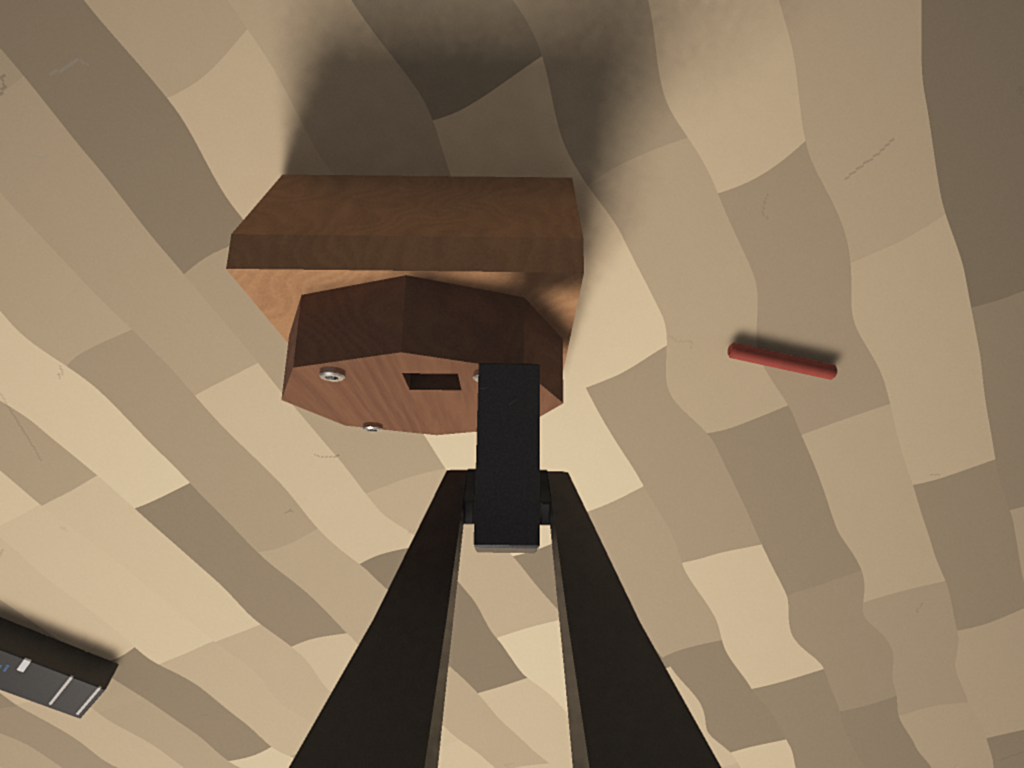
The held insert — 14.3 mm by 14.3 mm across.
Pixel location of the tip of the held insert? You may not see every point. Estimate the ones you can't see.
[509, 372]
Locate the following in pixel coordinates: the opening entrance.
[432, 382]
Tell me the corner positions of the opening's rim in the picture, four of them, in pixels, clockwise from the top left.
[401, 373], [457, 373], [461, 390], [409, 389]
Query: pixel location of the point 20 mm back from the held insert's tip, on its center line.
[507, 453]
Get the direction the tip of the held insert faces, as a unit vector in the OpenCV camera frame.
[0.01, -0.95, 0.31]
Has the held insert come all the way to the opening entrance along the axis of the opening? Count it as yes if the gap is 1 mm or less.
No
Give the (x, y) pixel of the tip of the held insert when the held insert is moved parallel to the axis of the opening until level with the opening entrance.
[509, 360]
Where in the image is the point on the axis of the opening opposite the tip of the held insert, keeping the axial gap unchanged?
[432, 393]
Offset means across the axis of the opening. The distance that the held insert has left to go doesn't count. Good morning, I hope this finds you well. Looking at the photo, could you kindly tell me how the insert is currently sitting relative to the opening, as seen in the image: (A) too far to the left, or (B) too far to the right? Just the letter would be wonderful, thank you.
B
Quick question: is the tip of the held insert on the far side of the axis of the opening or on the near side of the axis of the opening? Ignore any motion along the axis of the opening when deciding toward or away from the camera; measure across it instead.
Near side
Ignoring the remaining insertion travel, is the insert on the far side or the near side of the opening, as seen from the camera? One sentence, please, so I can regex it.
It is on the near side.
